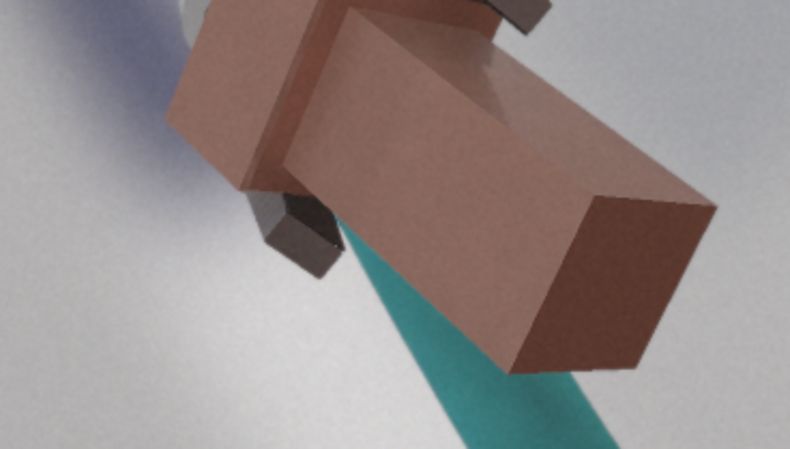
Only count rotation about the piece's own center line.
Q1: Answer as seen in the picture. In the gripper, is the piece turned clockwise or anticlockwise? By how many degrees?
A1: anticlockwise, 17 deg
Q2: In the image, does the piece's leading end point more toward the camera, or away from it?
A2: toward
